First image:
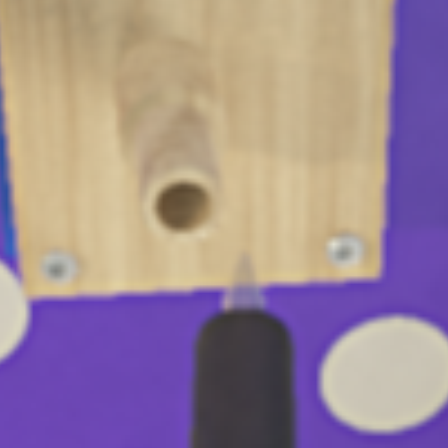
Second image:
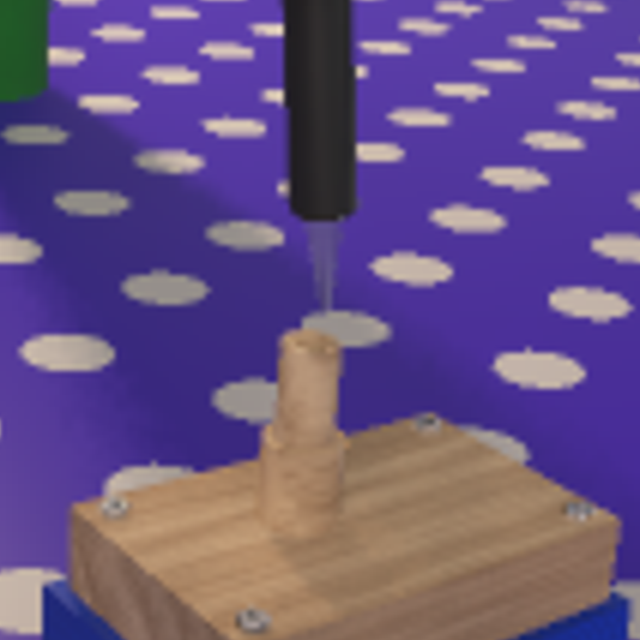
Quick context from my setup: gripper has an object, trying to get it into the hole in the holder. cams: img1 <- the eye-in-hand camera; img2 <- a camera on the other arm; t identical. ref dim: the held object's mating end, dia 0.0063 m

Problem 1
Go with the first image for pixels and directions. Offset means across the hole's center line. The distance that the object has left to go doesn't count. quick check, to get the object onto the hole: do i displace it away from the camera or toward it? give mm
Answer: toward the camera, 3.4 mm

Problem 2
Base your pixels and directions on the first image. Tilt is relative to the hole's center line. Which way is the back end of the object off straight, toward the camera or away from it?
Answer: Away from the camera, by 2°.

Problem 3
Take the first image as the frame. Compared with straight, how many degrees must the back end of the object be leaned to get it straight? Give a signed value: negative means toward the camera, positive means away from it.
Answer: -2°

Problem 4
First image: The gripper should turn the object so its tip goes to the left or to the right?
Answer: So the tip goes to the left.

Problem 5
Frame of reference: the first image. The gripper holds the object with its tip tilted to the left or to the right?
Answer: The tip is tilted to the right.
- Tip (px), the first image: (244, 255)
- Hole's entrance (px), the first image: (183, 207)
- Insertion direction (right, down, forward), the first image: [-0.09, -0.56, 0.82]
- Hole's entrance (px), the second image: (311, 340)
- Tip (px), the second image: (326, 314)
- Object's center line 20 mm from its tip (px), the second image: (322, 194)
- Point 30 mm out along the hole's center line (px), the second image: (324, 169)
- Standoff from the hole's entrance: 7.6 mm
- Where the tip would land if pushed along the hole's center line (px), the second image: (322, 357)
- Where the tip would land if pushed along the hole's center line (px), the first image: (237, 222)
